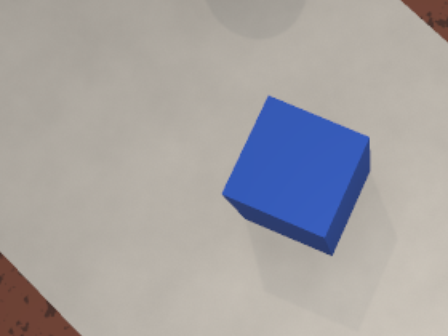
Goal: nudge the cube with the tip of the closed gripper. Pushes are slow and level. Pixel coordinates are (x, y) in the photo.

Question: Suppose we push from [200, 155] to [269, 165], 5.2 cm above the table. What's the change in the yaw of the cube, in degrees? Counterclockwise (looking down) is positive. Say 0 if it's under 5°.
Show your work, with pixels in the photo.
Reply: In the photo, it goes mostly right.
The center of mass is at [302, 181]. Projected to the push's height, it's at [297, 169].
The push's line passes through the center of mass.
Pushing right, through the center of mass, slides it with almost no turn.
Answer: 0
